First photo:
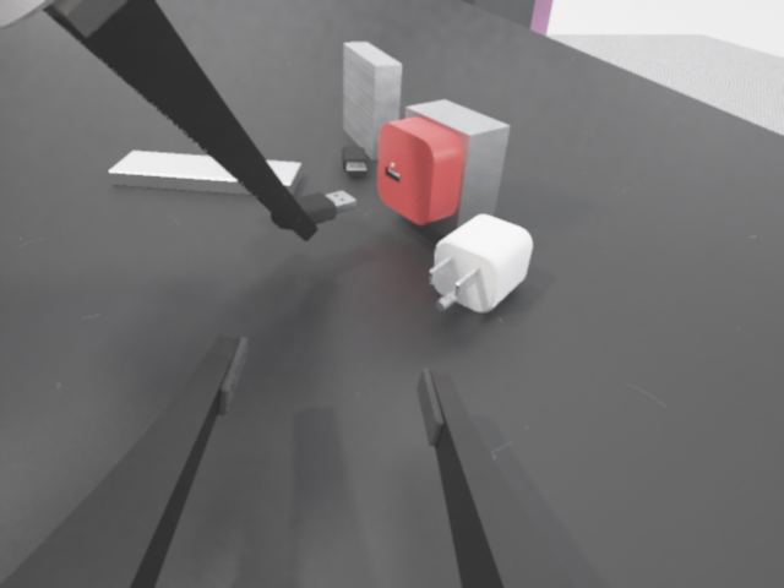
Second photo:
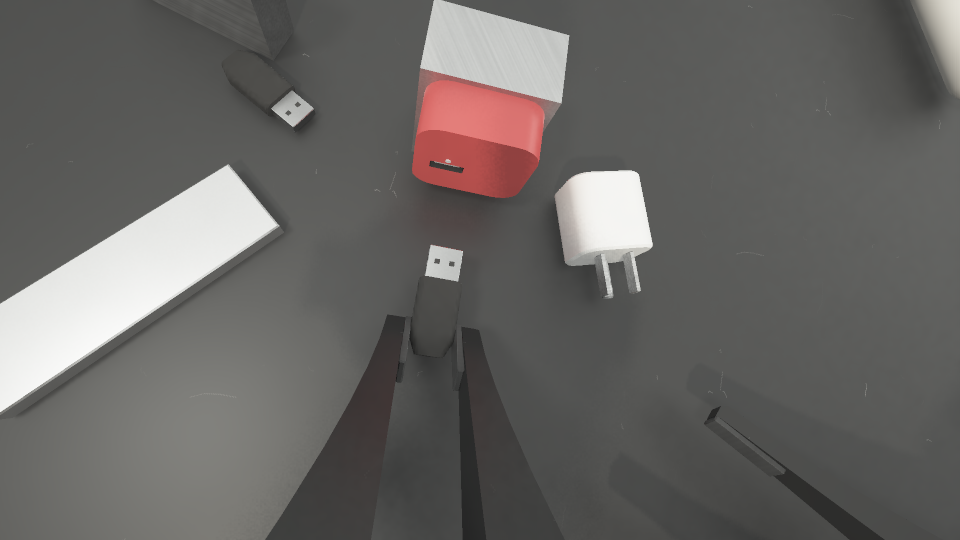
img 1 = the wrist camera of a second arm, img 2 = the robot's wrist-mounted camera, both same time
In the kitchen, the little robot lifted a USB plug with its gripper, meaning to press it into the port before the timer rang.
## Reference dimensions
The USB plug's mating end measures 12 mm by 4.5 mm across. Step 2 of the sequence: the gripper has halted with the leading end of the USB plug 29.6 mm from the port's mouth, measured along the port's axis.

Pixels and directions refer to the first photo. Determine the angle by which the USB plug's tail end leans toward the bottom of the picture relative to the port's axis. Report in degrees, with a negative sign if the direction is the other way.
0

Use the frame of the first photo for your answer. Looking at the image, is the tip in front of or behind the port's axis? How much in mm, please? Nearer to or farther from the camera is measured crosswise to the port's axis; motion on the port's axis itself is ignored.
in front, 2.7 mm

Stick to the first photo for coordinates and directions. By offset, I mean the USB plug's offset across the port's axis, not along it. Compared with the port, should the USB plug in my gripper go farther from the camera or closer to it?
It should go farther from the camera.
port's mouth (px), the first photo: (392, 174)
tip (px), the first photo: (349, 199)
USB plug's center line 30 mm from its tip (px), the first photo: (293, 214)
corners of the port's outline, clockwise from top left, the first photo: (385, 165), (400, 174), (399, 183), (384, 175)
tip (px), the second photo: (446, 248)
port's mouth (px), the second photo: (446, 167)
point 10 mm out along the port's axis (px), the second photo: (441, 192)
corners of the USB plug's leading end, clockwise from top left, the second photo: (430, 244), (463, 250), (461, 253), (429, 247)
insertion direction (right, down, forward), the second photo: [0.14, -0.96, 0.24]
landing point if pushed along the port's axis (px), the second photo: (458, 174)
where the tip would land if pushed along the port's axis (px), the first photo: (398, 185)

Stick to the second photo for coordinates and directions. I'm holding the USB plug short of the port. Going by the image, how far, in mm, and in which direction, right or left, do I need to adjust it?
5.0 mm, left

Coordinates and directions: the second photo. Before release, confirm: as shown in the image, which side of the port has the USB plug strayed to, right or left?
Right

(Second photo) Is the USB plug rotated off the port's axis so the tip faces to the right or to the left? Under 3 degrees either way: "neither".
neither
